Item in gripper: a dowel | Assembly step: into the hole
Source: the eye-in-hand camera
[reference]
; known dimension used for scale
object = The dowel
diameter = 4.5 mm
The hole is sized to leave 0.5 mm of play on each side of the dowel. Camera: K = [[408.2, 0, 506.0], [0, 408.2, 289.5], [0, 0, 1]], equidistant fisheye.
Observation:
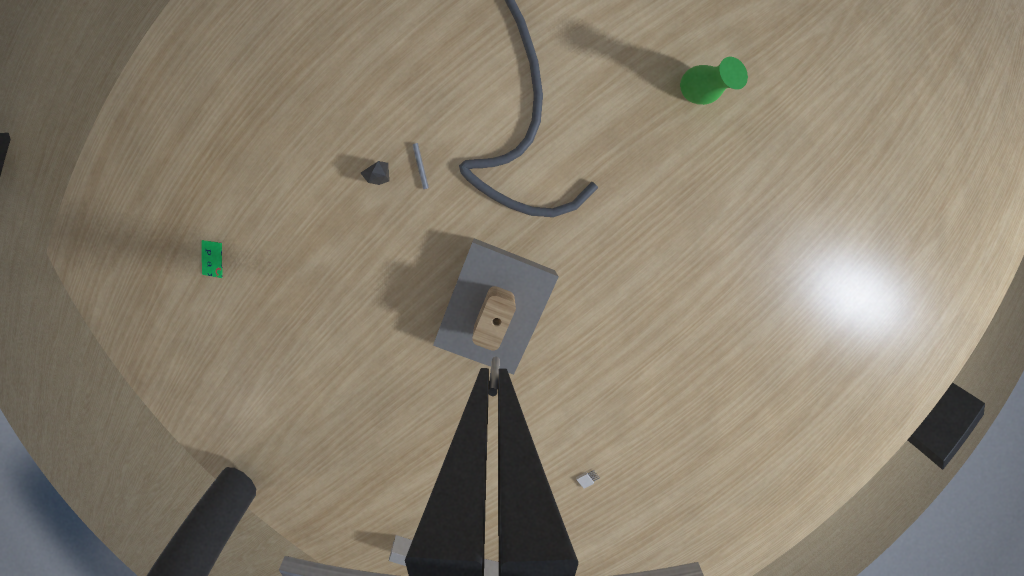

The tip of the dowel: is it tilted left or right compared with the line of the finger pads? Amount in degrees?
Right, 2.5 deg
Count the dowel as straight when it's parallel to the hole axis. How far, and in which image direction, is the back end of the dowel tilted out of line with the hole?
2.5° to the left
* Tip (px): [496, 360]
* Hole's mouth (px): [496, 322]
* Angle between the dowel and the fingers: 4.0 deg
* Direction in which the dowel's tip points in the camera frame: [0.02, -0.27, 0.96]
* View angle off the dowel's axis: 25.9 deg
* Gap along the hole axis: 57 mm
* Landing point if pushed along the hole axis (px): [496, 323]
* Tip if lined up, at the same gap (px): [496, 358]
